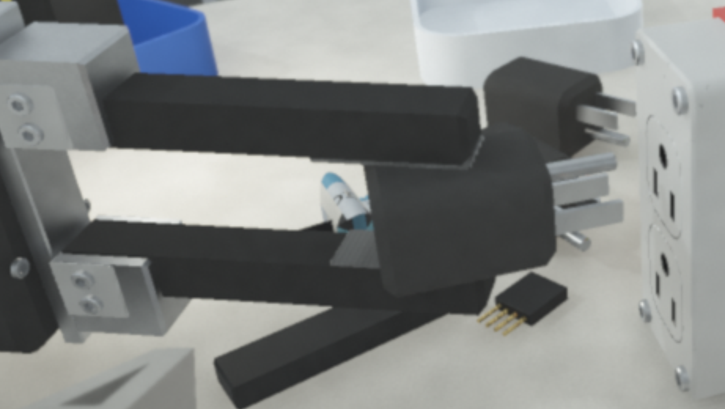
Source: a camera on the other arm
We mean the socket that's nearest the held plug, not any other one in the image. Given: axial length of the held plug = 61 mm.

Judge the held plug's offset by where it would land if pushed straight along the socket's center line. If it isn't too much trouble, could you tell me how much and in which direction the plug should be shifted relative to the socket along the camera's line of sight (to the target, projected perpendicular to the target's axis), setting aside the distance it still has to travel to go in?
5.3 mm toward the camera
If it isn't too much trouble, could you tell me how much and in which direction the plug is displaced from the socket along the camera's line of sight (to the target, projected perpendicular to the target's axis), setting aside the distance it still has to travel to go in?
5.3 mm away from the camera
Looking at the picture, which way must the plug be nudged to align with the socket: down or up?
Down
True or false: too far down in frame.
False
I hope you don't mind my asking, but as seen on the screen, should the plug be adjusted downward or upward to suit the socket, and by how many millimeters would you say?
Downward, 1.4 mm
